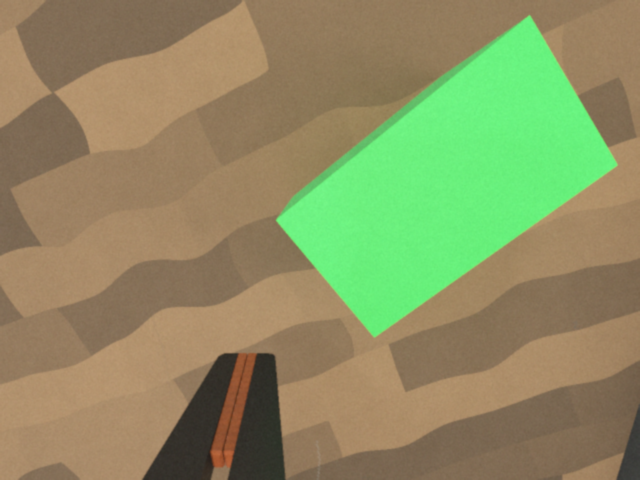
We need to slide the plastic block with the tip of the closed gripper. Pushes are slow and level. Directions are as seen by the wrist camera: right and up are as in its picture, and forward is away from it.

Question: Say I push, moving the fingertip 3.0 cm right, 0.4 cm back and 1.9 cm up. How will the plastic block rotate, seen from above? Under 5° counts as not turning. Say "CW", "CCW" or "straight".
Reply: CCW

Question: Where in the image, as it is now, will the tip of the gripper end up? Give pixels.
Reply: [370, 287]

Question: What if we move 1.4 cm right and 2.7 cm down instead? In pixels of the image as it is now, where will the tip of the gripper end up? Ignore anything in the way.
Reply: [302, 465]

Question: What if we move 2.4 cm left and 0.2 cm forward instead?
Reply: [159, 356]

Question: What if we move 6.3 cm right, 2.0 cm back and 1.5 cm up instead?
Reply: [544, 317]

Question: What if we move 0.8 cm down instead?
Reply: [247, 389]

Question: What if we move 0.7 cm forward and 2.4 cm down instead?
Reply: [254, 436]

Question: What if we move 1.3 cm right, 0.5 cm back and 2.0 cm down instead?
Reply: [296, 448]
